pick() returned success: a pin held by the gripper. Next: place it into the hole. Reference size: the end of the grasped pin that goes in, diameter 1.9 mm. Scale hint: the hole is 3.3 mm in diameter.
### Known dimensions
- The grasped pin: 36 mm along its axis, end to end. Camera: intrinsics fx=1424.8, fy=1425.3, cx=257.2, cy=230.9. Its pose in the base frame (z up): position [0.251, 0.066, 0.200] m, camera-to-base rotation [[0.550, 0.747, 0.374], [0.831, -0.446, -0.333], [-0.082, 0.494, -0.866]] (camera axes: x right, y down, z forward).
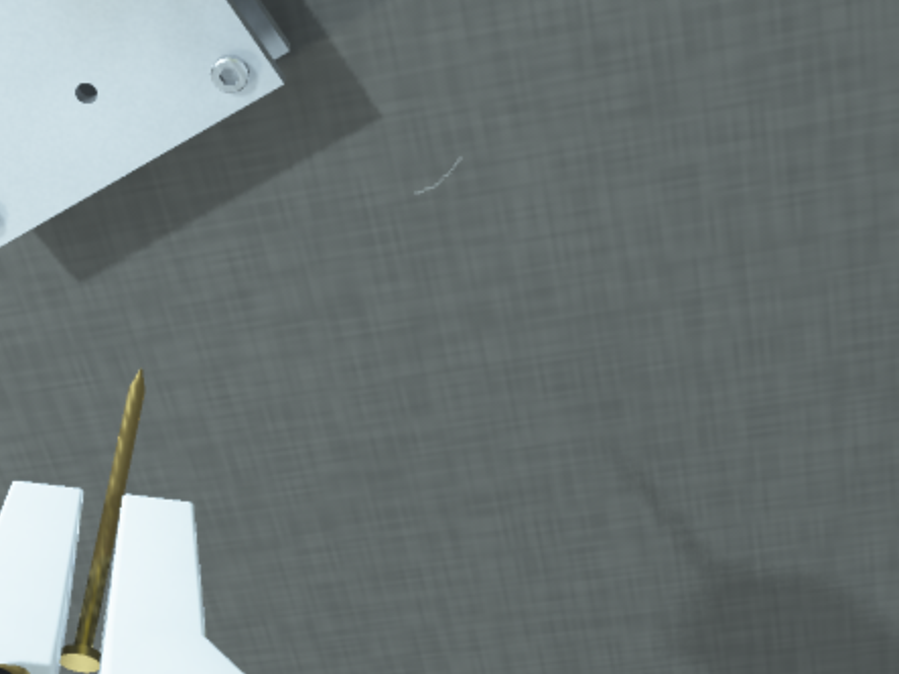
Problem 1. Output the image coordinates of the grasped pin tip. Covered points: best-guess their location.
[141, 369]
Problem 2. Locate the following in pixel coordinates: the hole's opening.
[86, 93]
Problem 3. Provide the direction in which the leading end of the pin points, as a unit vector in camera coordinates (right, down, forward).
[0.12, -0.75, 0.65]
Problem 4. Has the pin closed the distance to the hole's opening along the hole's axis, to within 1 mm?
No
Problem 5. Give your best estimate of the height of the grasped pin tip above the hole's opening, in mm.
52.1 mm
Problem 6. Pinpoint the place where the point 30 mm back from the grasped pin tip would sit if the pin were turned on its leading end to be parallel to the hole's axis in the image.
[94, 547]
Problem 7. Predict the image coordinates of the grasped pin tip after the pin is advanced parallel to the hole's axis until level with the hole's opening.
[195, 164]
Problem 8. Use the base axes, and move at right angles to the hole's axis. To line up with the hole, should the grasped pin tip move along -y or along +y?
-y
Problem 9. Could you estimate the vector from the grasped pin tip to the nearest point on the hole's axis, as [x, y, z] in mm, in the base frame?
[-17.7, -7.0, 0.0]
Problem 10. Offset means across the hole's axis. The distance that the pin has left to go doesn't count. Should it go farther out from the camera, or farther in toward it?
Farther in toward the camera, 5.0 mm.
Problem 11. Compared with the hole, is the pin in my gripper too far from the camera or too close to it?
It's too far from the camera.
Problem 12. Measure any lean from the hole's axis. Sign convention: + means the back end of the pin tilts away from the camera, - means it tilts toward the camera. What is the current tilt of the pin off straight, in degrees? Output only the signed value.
+19
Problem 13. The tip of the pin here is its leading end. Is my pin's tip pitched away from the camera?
No.
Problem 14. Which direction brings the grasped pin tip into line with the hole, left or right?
Left
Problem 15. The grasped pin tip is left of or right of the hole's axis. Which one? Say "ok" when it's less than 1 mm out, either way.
Right
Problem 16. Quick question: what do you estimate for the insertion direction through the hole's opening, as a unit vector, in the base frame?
[0.00, 0.00, -1.00]
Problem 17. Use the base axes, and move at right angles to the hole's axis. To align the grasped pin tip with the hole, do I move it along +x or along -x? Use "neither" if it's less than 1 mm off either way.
-x
